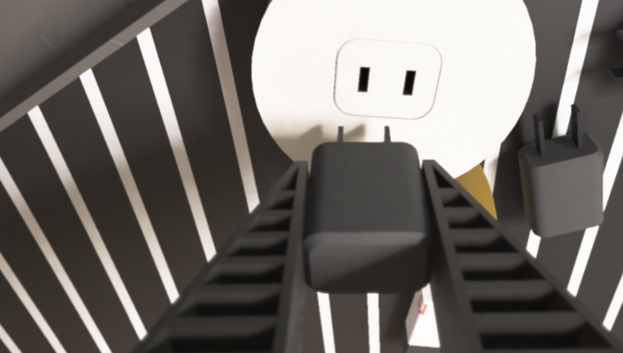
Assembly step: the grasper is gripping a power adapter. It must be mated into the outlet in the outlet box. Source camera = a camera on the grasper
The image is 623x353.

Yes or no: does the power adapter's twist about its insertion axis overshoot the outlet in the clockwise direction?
No
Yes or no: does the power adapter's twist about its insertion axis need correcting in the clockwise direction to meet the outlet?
Yes
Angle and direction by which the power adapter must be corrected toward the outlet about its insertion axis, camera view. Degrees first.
5° clockwise
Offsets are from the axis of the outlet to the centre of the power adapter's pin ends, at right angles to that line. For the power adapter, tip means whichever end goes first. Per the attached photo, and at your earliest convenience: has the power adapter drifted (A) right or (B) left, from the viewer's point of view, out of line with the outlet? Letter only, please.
B
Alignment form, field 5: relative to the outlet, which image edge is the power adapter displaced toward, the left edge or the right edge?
Left edge
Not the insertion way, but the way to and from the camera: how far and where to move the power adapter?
11.8 mm closer to the camera
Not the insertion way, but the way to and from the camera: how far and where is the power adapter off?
11.8 mm too far from the camera
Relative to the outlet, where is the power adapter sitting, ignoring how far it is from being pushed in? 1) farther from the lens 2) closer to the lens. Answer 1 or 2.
1
